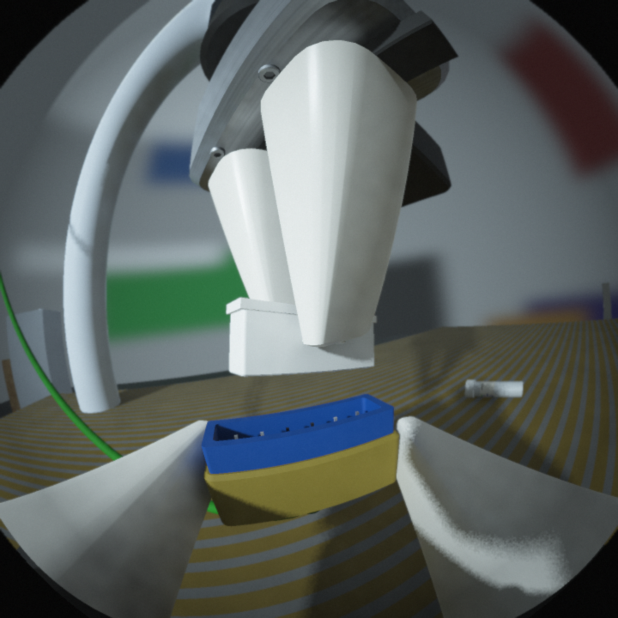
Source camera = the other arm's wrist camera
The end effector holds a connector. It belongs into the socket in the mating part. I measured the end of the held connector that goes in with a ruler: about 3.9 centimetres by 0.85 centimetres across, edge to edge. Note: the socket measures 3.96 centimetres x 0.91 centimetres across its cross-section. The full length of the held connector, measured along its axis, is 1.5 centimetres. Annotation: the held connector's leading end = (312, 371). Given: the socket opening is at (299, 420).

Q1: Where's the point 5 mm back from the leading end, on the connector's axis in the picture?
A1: (312, 350)
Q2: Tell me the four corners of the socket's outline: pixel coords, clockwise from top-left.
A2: (215, 423), (364, 397), (382, 407), (212, 441)
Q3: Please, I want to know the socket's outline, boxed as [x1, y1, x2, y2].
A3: [212, 397, 382, 441]
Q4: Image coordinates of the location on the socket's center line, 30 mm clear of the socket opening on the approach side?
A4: (286, 289)
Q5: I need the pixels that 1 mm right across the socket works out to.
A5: 4.3
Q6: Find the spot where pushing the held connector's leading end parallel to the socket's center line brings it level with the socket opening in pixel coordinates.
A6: (315, 409)
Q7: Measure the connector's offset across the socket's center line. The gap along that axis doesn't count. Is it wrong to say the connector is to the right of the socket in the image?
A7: No
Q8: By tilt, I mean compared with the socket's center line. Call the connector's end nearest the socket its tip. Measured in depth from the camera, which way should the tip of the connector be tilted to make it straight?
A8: Away from the camera
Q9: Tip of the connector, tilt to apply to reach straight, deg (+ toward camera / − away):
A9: -8.4°
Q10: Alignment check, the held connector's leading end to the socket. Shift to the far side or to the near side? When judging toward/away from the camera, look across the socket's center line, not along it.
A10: Near side
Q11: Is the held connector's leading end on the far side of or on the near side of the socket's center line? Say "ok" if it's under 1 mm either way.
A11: Far side
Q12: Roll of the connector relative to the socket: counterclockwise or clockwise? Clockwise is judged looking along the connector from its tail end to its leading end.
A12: Counterclockwise
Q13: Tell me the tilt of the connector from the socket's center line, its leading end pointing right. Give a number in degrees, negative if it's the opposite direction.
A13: -5.5
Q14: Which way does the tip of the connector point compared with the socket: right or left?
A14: Left
